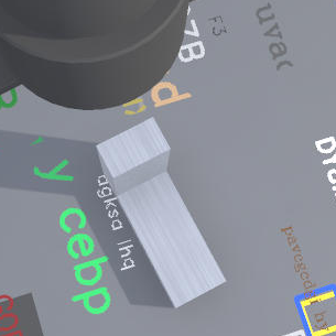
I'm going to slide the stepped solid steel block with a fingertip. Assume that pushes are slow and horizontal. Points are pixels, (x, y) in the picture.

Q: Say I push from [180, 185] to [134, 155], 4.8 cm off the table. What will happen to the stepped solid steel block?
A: It slides, and turns counterclockwise by about 10° (seen from above).
